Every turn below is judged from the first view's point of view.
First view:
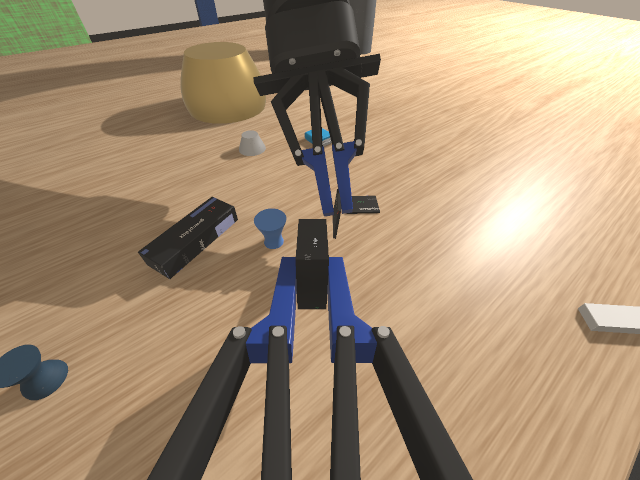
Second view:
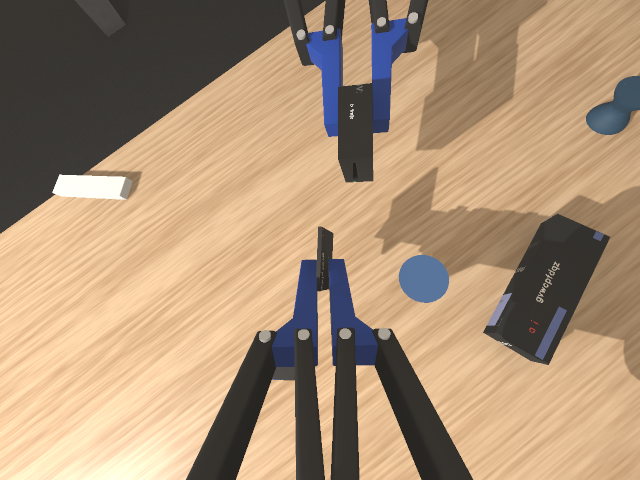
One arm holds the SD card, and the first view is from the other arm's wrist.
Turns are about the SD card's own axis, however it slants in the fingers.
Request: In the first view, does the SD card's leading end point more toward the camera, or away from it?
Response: Toward

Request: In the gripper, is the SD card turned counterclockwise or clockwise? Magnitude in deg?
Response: 15.5° clockwise

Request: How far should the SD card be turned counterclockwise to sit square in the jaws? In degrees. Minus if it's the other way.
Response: +15.5
